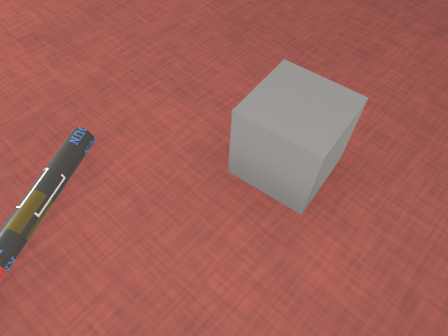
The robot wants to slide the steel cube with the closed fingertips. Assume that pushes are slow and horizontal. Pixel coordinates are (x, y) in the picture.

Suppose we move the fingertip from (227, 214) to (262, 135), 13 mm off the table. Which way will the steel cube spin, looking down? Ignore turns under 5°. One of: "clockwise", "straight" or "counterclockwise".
clockwise
